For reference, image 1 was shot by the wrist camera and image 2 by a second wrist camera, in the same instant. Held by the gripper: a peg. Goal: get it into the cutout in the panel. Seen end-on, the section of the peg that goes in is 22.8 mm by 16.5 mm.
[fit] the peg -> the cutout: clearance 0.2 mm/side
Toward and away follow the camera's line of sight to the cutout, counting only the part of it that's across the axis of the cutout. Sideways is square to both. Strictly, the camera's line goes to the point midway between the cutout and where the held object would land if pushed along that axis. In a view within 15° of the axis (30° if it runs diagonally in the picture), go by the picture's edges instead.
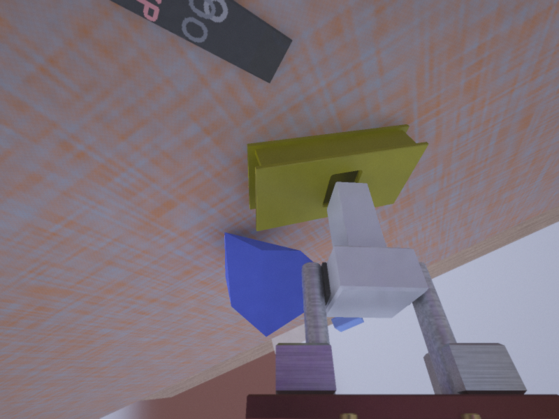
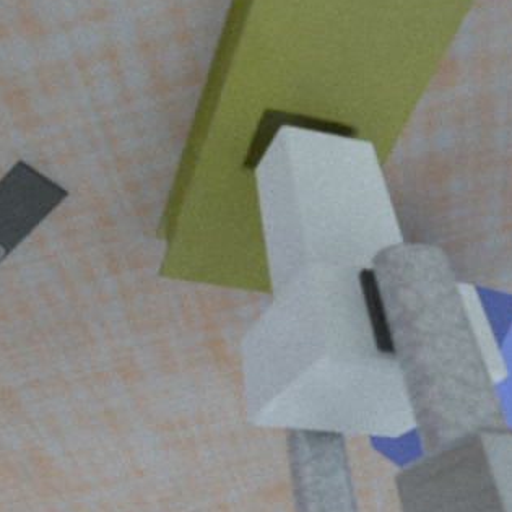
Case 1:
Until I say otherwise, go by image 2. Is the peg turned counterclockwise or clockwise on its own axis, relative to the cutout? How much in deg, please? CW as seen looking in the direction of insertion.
0 degrees
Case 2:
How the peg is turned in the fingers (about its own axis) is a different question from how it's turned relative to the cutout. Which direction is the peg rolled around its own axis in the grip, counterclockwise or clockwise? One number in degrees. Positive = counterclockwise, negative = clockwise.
-4
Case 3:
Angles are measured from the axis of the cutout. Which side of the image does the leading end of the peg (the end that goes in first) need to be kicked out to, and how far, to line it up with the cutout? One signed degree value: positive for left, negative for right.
11°
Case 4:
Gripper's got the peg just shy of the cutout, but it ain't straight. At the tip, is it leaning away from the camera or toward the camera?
Toward
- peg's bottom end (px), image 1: (346, 197)
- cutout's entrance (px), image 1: (341, 189)
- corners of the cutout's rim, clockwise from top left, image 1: (331, 175), (361, 171), (349, 201), (323, 206)
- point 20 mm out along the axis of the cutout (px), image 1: (358, 217)
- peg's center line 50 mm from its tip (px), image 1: (365, 286)
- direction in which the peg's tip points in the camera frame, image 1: [0.00, -0.77, 0.63]
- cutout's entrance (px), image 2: (298, 149)
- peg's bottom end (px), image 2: (312, 158)
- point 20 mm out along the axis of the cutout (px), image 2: (322, 196)
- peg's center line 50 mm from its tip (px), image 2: (358, 359)
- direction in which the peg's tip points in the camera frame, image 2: [0.00, -0.77, 0.63]
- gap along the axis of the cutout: 5 mm
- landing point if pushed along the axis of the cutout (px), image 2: (307, 147)
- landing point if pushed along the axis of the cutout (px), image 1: (342, 191)
